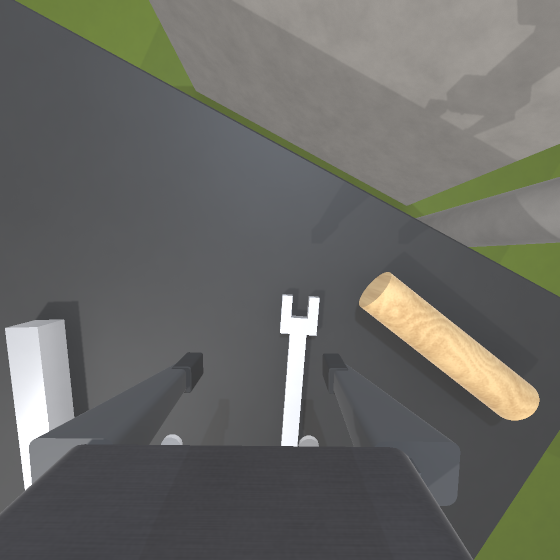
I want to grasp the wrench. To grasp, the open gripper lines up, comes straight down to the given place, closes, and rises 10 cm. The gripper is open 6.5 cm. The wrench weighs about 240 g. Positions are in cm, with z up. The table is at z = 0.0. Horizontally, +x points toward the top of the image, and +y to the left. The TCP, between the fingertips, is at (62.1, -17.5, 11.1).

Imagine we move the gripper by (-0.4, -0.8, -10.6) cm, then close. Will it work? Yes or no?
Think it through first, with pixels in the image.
Open fingertips: (245, 322) and (313, 323)
Their height above the table: 0.6 cm
Way in: a finger hits the wrench at (315, 319).
Answer: No

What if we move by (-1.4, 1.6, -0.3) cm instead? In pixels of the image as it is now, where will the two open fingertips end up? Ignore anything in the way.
(178, 385) and (293, 386)

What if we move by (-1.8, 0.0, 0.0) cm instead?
(204, 394) and (321, 395)

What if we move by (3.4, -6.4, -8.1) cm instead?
(306, 285) and (383, 286)

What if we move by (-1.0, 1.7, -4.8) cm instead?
(200, 349) and (289, 350)

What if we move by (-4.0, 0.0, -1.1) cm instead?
(210, 420) and (318, 421)

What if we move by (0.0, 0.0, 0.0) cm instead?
(203, 363) and (322, 364)

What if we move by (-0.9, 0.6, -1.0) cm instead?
(199, 371) and (309, 372)

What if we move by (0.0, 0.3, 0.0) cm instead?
(197, 363) and (316, 364)
